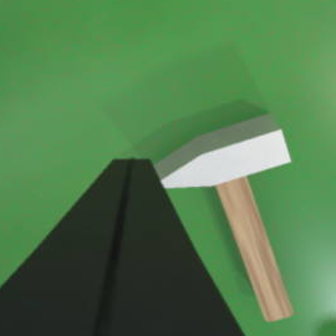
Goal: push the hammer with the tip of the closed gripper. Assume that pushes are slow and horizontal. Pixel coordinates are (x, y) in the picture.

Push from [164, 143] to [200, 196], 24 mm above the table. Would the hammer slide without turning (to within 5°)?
No.
